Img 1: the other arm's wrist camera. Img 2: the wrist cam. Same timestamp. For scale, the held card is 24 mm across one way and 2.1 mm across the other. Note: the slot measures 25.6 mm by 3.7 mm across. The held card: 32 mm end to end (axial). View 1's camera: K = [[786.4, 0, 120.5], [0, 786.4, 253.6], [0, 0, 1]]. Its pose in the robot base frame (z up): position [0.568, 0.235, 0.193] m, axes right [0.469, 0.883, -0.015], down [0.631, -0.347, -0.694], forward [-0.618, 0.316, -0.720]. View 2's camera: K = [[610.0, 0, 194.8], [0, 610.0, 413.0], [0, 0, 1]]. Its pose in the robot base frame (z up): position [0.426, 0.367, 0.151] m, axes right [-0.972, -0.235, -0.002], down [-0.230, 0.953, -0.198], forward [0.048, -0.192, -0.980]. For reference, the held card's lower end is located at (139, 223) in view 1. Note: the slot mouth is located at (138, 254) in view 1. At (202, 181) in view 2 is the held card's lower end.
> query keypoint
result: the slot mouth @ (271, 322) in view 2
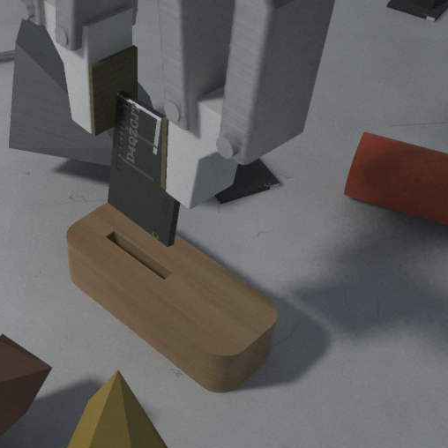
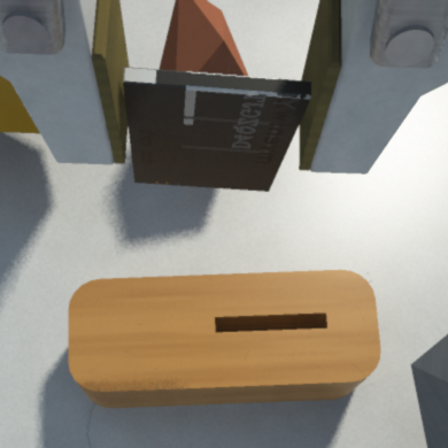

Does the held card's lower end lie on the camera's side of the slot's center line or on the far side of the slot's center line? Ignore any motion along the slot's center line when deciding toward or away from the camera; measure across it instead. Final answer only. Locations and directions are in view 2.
Far side
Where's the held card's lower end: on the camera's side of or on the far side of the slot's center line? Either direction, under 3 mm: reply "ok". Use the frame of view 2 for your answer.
Far side
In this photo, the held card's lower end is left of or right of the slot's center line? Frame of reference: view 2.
Left
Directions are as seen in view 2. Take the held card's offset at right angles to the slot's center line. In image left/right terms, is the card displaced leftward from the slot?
Yes
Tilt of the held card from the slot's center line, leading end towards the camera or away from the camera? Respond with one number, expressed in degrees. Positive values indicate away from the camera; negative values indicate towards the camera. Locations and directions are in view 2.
10
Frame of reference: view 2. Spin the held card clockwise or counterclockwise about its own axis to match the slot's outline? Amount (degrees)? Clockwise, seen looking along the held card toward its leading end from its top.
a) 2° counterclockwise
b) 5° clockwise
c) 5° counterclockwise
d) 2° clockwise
c
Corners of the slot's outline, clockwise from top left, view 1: (105, 236), (114, 231), (172, 273), (164, 279)
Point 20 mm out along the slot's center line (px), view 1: (138, 206)
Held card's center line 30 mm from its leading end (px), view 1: (152, 118)
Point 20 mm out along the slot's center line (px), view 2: (283, 287)
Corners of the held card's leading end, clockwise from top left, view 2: (135, 171), (269, 180), (268, 192), (134, 183)
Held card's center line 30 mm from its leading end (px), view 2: (217, 90)
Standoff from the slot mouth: 33.9 mm
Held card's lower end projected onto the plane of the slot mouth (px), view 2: (200, 264)
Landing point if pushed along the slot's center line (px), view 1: (139, 307)
